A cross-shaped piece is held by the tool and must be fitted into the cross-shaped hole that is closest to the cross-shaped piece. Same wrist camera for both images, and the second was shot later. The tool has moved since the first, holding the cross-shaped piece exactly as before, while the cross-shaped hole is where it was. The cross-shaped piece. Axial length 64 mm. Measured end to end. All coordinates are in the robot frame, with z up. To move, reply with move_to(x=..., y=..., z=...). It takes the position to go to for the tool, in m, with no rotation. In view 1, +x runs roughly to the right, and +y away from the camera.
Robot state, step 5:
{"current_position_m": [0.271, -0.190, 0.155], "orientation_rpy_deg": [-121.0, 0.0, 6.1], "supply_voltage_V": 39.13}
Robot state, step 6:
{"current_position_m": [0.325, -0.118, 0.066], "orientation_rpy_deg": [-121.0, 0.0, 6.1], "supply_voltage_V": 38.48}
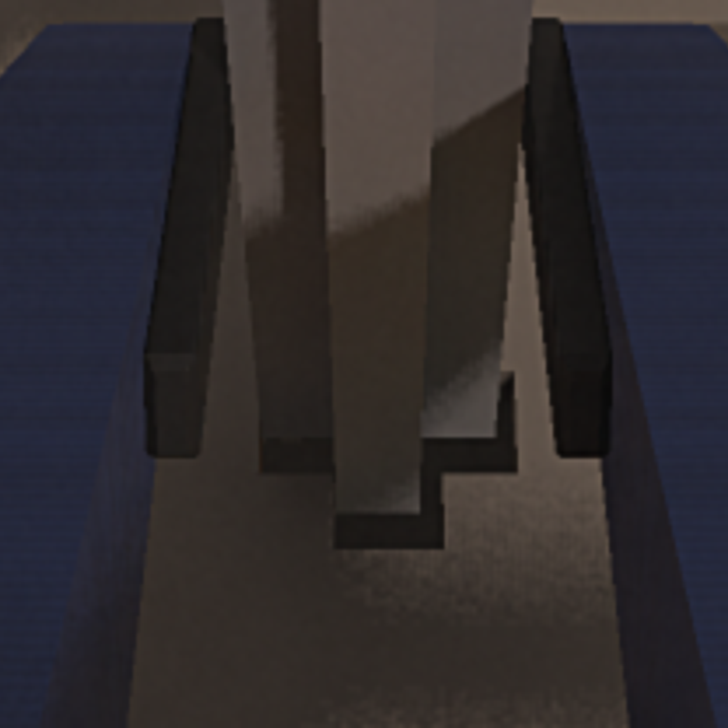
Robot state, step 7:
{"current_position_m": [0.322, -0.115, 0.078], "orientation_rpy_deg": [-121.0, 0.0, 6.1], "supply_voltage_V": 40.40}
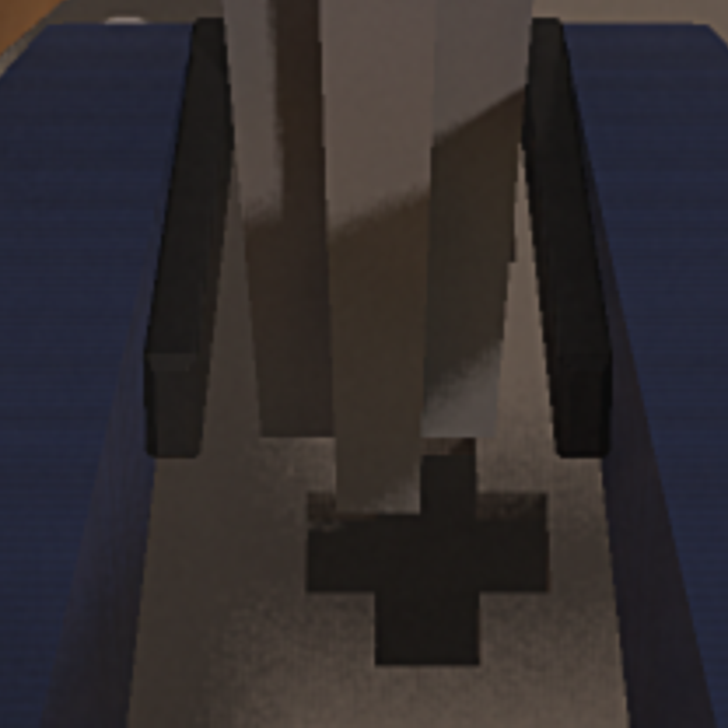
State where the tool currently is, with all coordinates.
[0.322, -0.115, 0.078]
